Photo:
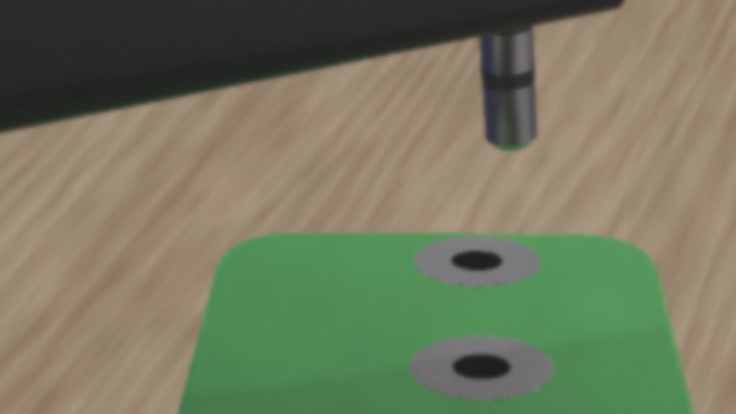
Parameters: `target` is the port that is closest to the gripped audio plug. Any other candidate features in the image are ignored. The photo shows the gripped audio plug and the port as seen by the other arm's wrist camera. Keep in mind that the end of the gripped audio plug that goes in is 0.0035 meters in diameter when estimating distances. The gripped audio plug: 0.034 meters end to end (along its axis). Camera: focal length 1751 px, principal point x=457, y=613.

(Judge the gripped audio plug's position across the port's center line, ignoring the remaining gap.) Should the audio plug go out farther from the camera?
No

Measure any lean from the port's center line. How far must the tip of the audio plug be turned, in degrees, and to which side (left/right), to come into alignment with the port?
4 degrees, left

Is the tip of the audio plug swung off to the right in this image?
Yes.

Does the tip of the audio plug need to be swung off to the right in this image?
No.

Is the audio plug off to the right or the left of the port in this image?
The right

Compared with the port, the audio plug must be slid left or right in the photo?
Left

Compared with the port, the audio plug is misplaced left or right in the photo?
Right
